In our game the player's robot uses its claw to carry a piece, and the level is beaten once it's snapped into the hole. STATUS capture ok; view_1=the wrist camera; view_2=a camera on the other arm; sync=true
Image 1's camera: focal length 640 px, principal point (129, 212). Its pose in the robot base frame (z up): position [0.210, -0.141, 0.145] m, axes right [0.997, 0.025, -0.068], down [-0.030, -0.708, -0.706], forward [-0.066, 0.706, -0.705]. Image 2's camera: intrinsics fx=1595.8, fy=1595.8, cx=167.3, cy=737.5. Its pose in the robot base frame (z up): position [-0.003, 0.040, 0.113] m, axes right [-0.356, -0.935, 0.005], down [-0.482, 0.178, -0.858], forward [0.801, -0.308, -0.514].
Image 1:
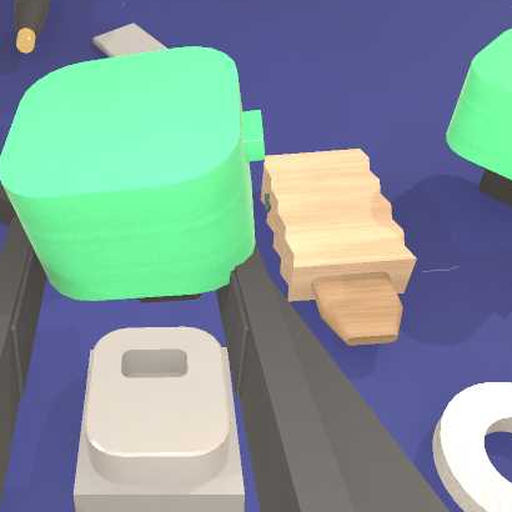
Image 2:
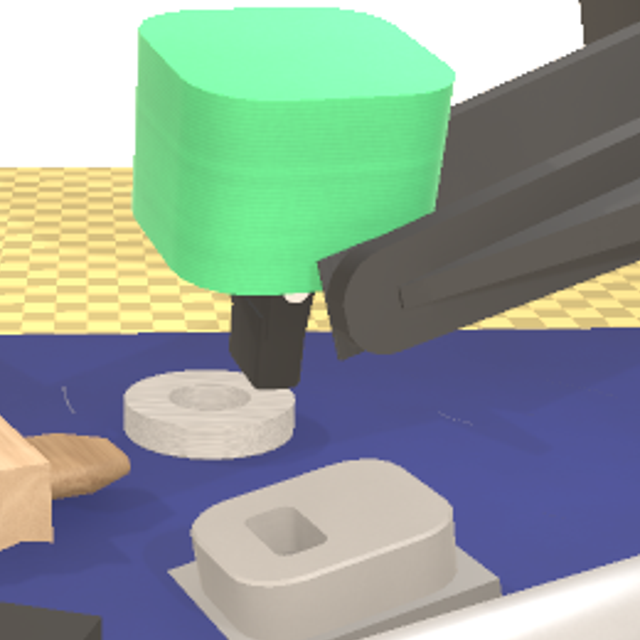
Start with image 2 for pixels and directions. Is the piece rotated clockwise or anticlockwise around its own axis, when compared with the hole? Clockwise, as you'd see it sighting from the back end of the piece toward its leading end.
Clockwise

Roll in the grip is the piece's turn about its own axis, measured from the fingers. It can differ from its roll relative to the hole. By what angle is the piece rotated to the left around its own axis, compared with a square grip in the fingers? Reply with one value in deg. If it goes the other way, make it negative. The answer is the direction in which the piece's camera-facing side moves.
5

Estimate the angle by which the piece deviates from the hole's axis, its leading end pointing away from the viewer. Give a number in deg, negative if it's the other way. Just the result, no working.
5

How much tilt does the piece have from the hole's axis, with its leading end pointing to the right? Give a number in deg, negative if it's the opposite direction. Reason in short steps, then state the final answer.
Leading end at (263, 368)
30 mm back along its center line: (282, 168)
If it were straight, that would be at (233, 165)
The difference has a component of 47.7 px to the right
At about 7.29 px/mm, that's 47.7 / 7.29 = 6.5 mm
Its back end leans asin(6.5 / 30) = 13° that way, so its leading end points to the left
Answer: -13

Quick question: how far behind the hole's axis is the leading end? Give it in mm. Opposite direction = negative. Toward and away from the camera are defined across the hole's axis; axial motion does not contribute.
4.7
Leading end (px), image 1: (170, 288)
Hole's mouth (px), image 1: (154, 363)
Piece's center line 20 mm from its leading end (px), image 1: (151, 222)
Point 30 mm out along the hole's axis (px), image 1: (148, 263)
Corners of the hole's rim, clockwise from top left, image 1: (122, 349), (186, 348), (188, 377), (120, 378)
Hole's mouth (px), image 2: (285, 530)
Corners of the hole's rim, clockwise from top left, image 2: (239, 520), (289, 503), (332, 540), (280, 558)
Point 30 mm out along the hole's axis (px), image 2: (258, 347)
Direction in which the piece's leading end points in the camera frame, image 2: [-0.05, 0.77, 0.64]
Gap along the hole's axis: 24.8 mm
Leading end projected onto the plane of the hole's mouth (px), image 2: (284, 516)
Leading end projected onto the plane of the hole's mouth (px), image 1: (172, 369)

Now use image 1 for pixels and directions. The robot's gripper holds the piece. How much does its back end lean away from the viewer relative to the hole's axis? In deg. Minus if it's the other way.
-10

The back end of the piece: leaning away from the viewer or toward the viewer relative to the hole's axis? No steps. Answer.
Toward

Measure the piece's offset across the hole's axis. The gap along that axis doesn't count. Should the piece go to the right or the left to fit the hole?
It should go to the left.

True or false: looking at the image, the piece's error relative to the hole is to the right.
True
